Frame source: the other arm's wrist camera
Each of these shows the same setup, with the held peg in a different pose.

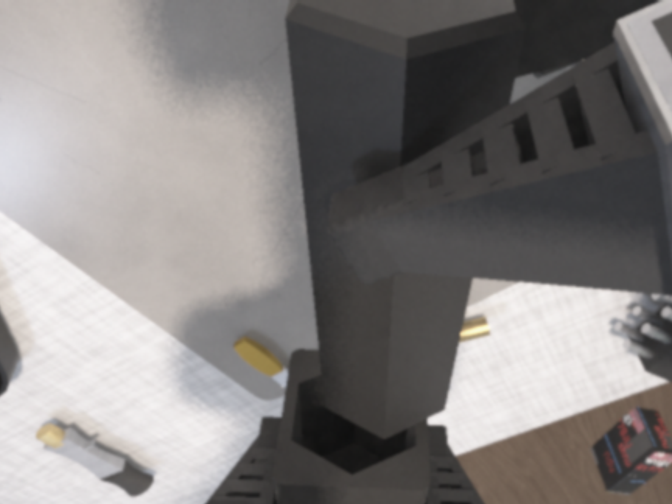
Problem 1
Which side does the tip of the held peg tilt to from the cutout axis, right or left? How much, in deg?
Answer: 2.1° right

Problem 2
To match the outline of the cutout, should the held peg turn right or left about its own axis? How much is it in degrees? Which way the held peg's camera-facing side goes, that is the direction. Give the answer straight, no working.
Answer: 0.0°

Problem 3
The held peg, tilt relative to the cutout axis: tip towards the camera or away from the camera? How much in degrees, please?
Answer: 3.9° away

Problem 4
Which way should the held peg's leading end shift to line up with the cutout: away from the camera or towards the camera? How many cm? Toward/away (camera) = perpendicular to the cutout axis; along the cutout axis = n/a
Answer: 0.29 cm towards
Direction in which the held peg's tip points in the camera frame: [-0.03, 0.57, 0.82]

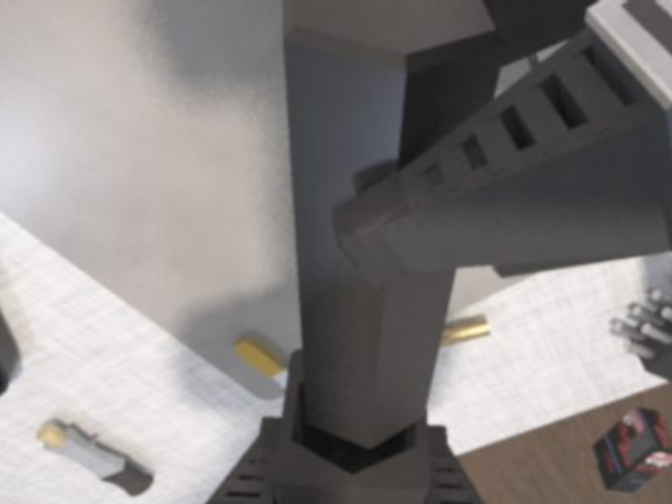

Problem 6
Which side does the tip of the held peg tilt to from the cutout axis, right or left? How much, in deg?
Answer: 0.0°

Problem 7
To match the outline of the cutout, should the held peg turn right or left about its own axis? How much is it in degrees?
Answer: 7.4° left

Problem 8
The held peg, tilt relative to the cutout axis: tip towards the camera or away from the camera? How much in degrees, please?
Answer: 1.0° away

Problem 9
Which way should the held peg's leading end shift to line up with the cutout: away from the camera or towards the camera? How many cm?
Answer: 0.19 cm towards
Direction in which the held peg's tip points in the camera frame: [-0.07, 0.61, 0.79]
